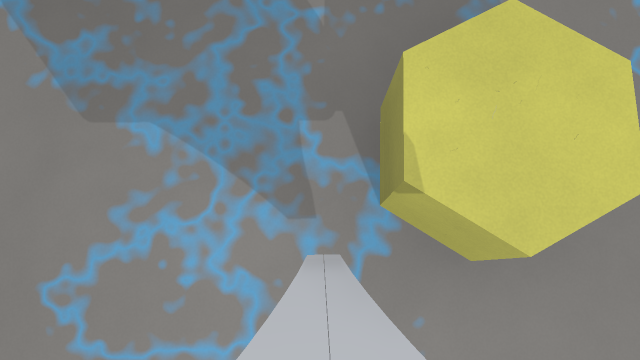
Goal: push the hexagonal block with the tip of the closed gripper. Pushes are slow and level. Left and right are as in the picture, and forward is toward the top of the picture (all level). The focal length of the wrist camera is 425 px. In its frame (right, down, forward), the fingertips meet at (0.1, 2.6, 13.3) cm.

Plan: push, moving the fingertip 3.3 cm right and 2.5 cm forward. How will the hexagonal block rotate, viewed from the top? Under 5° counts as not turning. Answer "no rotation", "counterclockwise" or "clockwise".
no rotation
